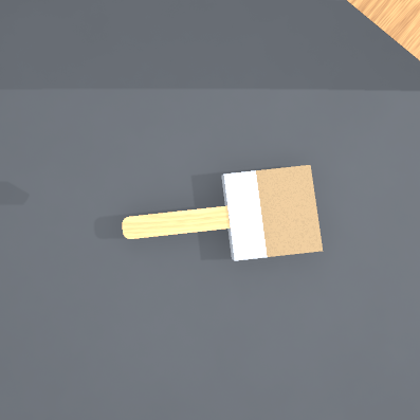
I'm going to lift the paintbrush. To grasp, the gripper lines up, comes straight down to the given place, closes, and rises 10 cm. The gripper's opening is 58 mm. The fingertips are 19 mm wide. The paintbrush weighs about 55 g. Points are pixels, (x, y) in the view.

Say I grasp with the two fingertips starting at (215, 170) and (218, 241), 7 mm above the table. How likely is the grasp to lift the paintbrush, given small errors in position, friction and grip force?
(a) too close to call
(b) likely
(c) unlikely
a
